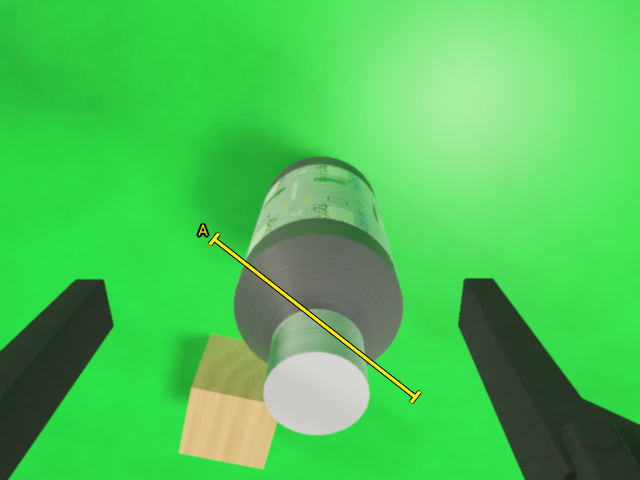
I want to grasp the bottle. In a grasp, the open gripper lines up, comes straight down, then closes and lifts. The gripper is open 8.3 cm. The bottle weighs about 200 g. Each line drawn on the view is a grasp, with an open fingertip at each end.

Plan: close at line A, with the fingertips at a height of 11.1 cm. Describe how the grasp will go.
It's held firmly, and lifts cleanly.
